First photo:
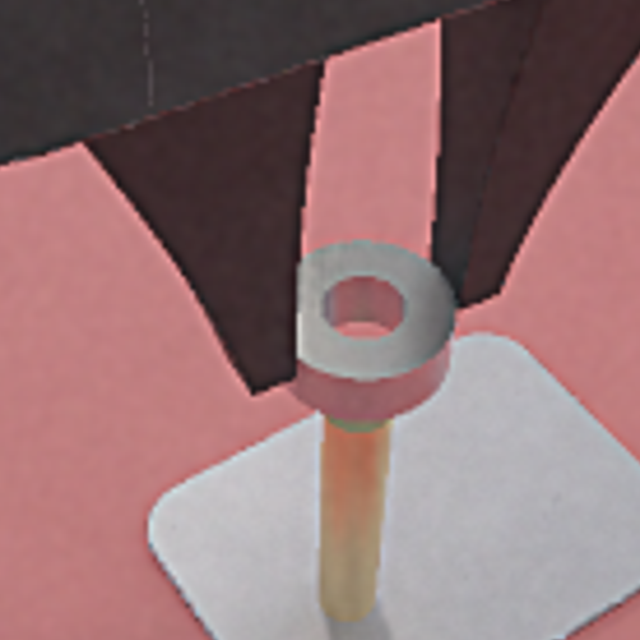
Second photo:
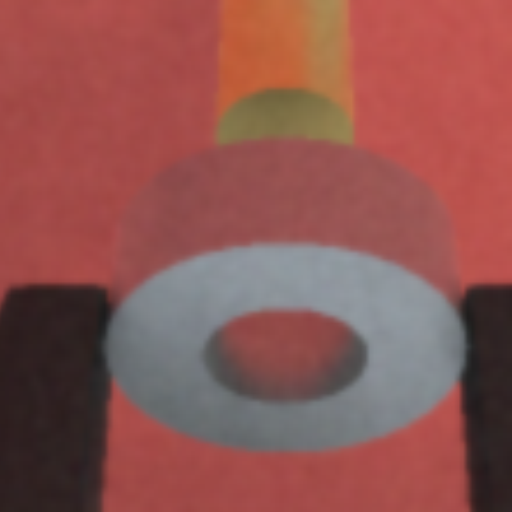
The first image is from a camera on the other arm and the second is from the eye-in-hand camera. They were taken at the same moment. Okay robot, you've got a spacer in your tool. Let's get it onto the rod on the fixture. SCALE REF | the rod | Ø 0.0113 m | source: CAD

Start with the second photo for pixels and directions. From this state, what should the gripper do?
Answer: It's lined up and straight, so push it straight on.
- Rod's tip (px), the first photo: (358,404)
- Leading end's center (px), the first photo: (361,352)
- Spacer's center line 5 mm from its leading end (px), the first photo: (362,329)
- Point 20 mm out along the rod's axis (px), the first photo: (363,318)
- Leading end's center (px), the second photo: (285,251)
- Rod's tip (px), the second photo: (285,136)
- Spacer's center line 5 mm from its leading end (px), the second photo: (285,304)
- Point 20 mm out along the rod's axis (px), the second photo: (285,335)
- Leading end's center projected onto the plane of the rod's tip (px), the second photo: (285,134)
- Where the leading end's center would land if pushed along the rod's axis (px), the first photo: (358,403)
